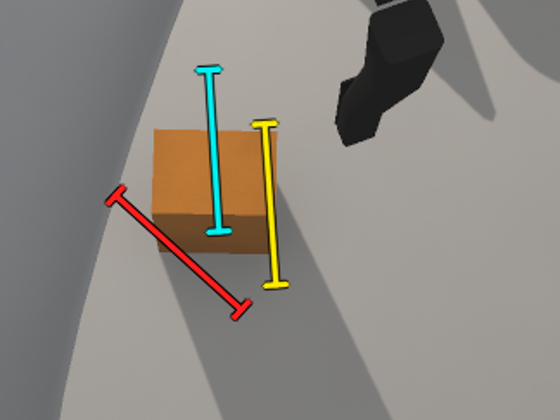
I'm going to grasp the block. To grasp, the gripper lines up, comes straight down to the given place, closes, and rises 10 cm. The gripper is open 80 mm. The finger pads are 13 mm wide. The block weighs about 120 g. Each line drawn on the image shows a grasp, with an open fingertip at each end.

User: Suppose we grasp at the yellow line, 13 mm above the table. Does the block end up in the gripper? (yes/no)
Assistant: yes
